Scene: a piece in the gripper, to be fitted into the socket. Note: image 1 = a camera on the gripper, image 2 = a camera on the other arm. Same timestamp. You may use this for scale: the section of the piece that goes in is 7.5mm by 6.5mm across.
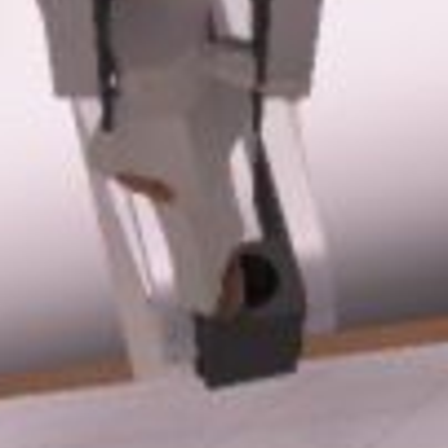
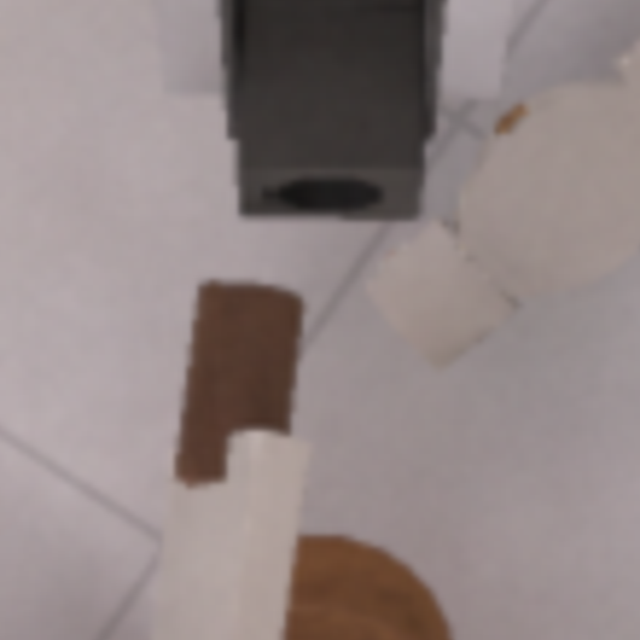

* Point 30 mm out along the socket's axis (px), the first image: (258, 181)
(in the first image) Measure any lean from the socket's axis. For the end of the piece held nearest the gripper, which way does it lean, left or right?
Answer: left
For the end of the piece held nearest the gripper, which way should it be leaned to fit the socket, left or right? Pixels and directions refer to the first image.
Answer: right
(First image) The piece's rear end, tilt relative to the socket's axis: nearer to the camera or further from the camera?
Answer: Nearer
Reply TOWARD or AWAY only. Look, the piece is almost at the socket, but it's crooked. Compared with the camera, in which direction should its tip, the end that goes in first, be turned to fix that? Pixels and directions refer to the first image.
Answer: TOWARD
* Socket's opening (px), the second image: (330, 194)
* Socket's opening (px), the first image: (249, 280)
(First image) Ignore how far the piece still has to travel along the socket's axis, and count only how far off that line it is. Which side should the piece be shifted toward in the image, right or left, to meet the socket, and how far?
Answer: Right, 3.7 mm
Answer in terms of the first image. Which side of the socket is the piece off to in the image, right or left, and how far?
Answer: Left, 3.7 mm
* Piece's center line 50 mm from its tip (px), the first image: (182, 129)
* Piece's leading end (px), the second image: (258, 296)
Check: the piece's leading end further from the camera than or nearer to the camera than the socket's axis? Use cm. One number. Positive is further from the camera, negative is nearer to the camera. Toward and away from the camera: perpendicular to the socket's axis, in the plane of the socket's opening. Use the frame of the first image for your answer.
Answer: -0.45
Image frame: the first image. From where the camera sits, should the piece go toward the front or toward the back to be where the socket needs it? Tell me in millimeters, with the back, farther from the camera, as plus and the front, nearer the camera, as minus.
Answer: +4.5 mm
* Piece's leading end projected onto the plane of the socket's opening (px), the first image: (217, 312)
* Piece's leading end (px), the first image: (218, 294)
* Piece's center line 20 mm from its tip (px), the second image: (222, 590)
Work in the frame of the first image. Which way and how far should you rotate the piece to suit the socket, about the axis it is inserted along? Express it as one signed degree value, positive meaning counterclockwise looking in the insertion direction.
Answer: +34°
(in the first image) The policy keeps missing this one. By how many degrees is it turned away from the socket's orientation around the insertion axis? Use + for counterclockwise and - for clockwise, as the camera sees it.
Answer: -34°
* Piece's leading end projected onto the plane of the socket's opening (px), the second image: (260, 209)
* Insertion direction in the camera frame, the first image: [-0.03, 0.45, 0.89]
